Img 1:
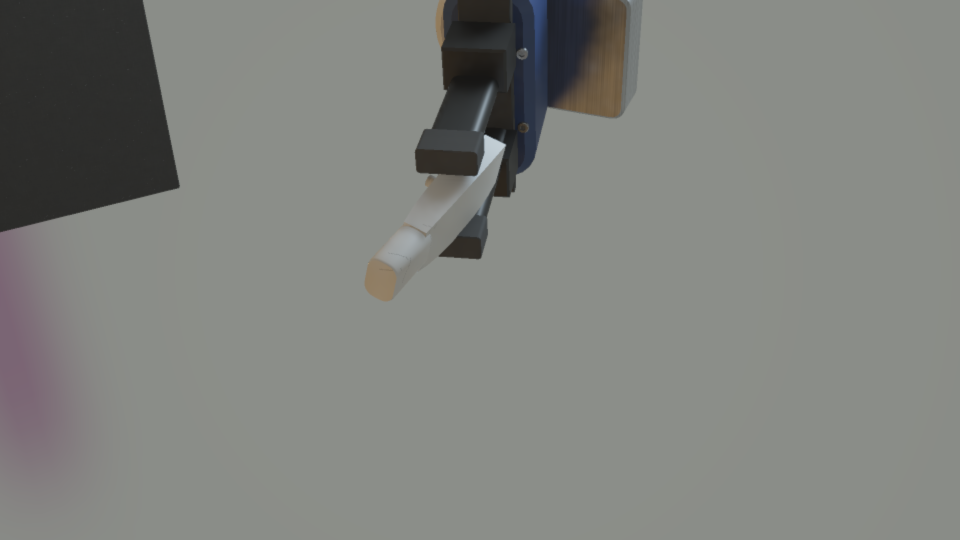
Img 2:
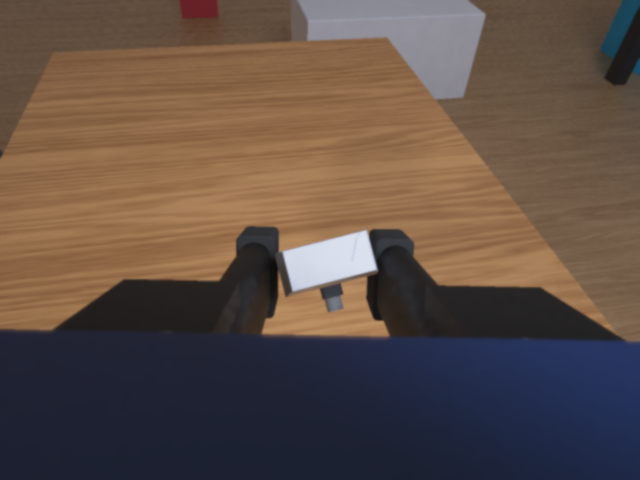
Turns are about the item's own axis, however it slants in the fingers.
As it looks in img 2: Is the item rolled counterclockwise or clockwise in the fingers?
counterclockwise
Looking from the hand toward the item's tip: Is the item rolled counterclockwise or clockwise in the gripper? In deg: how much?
16 degrees counterclockwise
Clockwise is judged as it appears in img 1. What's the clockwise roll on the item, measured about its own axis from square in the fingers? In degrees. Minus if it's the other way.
16
